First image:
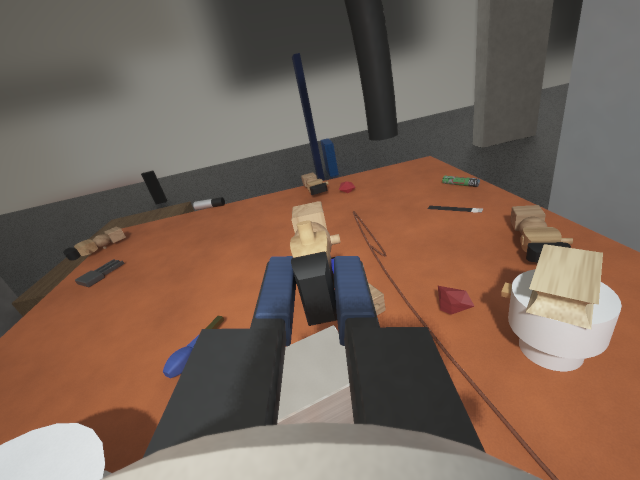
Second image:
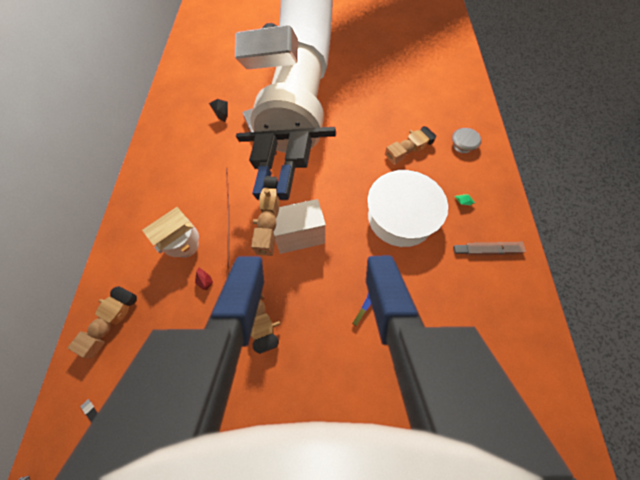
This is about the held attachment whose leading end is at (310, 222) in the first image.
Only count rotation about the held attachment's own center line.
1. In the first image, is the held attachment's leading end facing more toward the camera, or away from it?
away
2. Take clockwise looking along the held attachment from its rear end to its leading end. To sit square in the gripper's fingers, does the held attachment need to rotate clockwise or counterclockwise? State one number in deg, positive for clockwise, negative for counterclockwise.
11.7
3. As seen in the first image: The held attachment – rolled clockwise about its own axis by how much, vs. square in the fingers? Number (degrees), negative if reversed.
-11.7
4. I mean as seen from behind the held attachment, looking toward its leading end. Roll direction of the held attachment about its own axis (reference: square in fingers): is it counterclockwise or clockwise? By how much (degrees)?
11.7° counterclockwise
